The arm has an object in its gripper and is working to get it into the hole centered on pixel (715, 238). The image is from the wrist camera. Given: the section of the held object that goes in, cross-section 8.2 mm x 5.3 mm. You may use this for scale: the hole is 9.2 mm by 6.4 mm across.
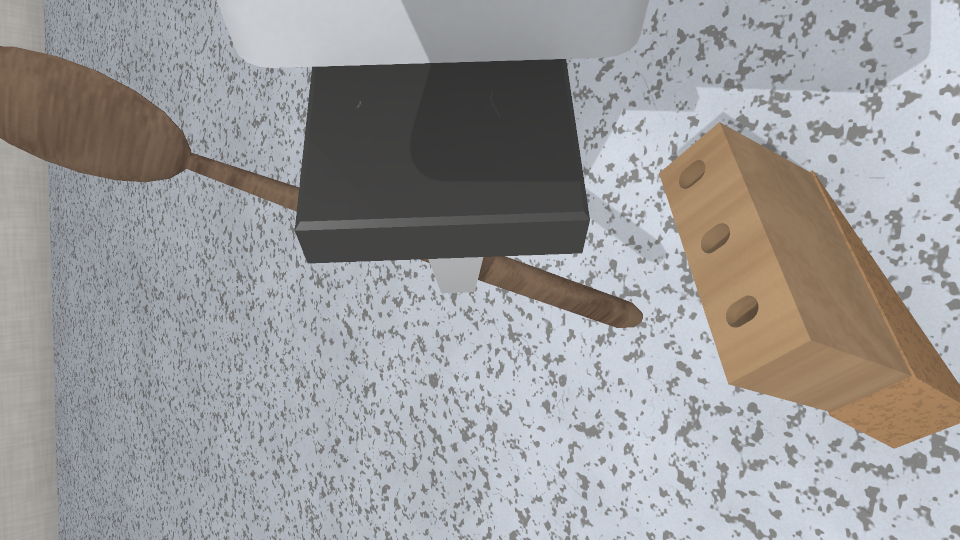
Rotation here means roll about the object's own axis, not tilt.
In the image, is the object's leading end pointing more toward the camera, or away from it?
away

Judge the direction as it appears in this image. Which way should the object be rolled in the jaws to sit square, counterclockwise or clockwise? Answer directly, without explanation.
clockwise

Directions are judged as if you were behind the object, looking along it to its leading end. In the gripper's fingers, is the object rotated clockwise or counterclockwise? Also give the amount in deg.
counterclockwise, 4°
